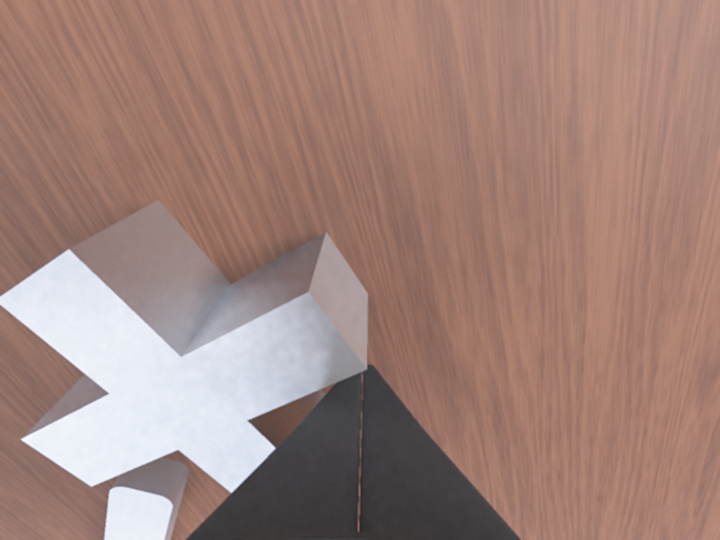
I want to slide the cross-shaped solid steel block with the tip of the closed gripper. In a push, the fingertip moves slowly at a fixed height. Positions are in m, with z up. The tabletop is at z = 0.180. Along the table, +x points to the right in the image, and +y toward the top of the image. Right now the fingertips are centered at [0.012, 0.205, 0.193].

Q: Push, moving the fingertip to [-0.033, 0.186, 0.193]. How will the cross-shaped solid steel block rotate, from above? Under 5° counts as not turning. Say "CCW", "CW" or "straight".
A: CW
